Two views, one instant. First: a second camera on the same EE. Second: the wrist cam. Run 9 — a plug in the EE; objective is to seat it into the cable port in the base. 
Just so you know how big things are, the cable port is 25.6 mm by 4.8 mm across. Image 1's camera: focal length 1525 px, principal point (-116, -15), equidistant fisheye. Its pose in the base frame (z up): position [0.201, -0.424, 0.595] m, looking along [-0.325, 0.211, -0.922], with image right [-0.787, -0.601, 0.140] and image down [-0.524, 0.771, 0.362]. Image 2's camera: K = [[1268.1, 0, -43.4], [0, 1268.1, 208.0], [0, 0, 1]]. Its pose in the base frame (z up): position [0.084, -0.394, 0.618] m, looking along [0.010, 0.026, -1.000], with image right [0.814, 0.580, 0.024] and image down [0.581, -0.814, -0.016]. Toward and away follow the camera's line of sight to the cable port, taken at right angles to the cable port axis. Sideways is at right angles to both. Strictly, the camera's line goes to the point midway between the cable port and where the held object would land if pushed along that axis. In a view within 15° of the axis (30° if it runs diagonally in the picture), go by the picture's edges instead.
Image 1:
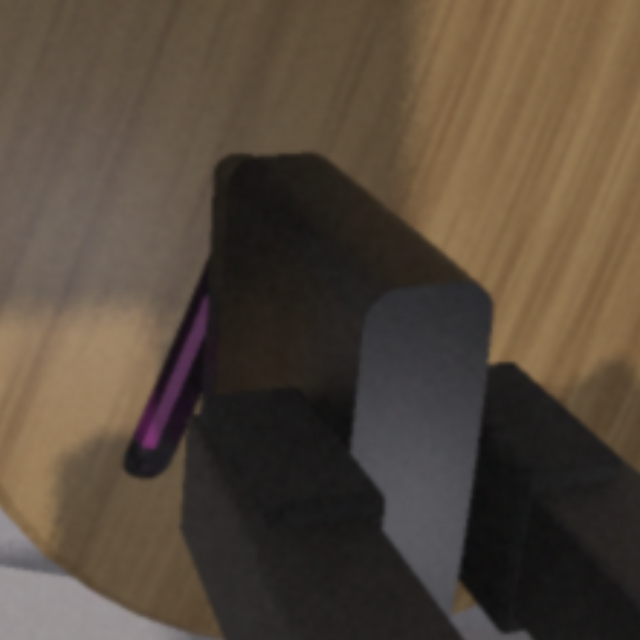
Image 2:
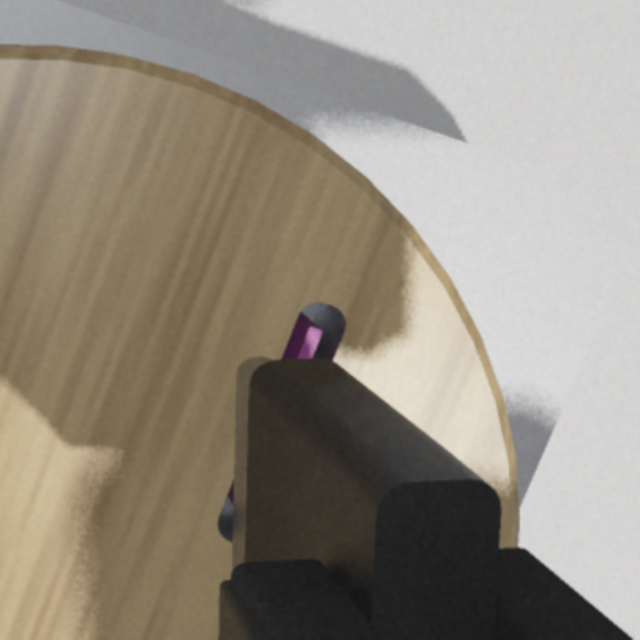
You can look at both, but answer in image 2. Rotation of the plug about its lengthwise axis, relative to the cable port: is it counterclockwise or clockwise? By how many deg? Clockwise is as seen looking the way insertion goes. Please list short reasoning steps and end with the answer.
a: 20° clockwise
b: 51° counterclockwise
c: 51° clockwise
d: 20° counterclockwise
Across its tip, its midline runs from (233, 481) to (276, 478)
Matched to the cable port, that would run from (234, 473) to (274, 486)
So it's rolled about 20° counterclockwise
Answer: d
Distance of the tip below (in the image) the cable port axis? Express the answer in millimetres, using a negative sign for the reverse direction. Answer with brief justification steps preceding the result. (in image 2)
Tip at (254, 479), cable port at (280, 425)
Gap along the axis ≈ 0.8 mm
Pushed straight in, it lands at (253, 477)
Its miss has a component of 51.7 px down in the image
Scale that way ≈ 9.84 px/mm
Offset = 51.7 / 9.84 = 5.3 mm
Answer: +5.3
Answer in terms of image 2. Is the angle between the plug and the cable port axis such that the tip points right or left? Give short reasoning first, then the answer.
Tip at (254, 479)
10 mm back along its center line: (289, 522)
If it were straight, that would be at (277, 518)
The difference has a component of 12.7 px right
At about 11.2 px/mm, that's 12.7 / 11.2 = 1.1 mm
Its rear end leans asin(1.1 / 10) = 6° that way, so its tip points left
Answer: left
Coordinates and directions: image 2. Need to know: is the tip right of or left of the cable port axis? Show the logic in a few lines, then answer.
Tip at (254, 479), cable port at (280, 425)
Gap along the axis ≈ 0.8 mm
Pushed straight in, it lands at (253, 477)
Its miss has a component of 25.9 px left
Scale that way ≈ 10.27 px/mm
Offset = 25.9 / 10.27 = 2.5 mm
Answer: left
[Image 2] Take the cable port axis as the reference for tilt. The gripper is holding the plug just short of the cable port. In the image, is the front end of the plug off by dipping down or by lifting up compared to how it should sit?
up
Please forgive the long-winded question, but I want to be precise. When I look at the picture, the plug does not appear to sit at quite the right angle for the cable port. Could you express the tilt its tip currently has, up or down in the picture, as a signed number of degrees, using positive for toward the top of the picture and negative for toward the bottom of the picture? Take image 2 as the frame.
+2°
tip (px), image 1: (231, 295)
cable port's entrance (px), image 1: (195, 350)
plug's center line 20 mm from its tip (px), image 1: (311, 395)
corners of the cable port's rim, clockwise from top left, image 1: (227, 208), (275, 221), (162, 482), (115, 473)
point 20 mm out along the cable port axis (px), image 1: (295, 462)
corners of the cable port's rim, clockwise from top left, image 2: (305, 296), (352, 313), (257, 550), (211, 534)
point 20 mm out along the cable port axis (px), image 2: (335, 500)
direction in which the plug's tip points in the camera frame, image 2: [-0.08, -0.18, 0.98]
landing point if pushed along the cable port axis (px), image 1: (227, 291)
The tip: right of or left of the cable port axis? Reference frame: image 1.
right
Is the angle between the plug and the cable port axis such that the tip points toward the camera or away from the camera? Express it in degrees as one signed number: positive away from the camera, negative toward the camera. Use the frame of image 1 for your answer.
+6
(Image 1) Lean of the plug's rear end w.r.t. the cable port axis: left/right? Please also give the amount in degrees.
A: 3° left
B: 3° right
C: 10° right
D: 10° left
A
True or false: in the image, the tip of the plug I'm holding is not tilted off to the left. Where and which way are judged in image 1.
True
